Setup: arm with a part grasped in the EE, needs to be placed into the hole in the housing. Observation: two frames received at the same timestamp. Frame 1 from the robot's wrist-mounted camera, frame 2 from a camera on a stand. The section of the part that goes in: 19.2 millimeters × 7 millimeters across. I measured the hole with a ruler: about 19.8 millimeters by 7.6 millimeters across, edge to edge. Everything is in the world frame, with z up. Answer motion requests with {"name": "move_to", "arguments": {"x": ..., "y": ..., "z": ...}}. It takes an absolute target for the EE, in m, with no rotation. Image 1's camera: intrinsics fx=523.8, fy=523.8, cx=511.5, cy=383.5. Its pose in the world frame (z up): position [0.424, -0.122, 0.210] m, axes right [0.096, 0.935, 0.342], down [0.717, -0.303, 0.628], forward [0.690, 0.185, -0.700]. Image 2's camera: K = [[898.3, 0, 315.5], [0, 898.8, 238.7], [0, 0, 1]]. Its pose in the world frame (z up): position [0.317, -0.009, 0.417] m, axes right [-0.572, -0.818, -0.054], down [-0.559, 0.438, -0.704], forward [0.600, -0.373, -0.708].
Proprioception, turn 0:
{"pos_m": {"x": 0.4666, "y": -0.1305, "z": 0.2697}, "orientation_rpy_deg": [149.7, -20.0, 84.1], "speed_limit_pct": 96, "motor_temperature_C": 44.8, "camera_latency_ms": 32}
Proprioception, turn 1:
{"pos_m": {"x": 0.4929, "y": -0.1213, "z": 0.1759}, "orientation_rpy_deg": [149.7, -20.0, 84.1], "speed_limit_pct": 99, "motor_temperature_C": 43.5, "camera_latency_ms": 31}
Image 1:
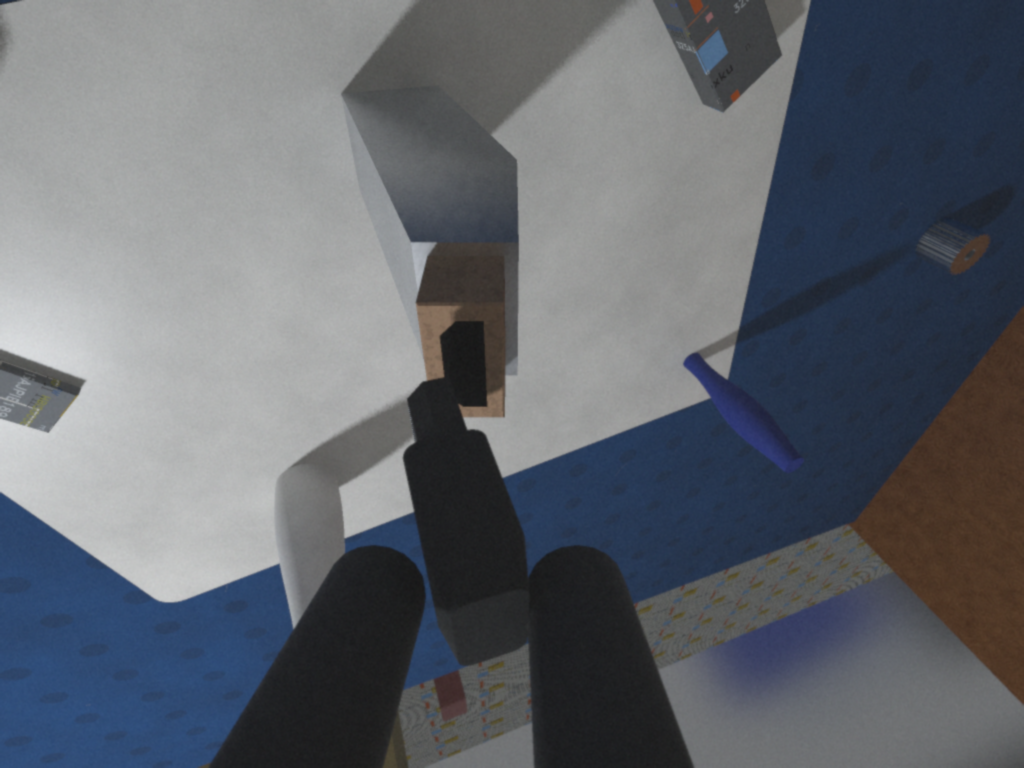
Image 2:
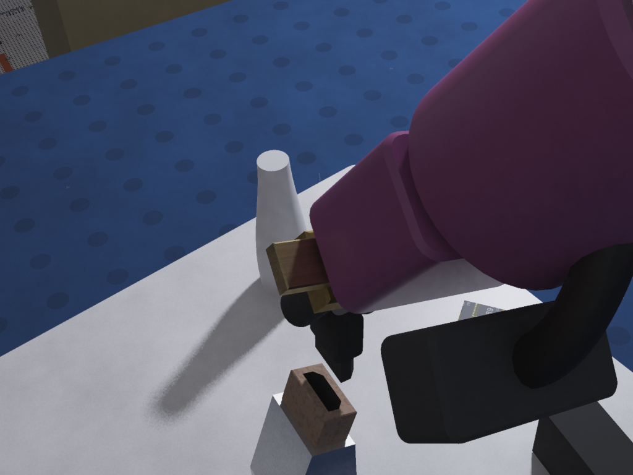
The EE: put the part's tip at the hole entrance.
{"name": "move_to", "arguments": {"x": 0.4897, "y": -0.1130, "z": 0.1684}}
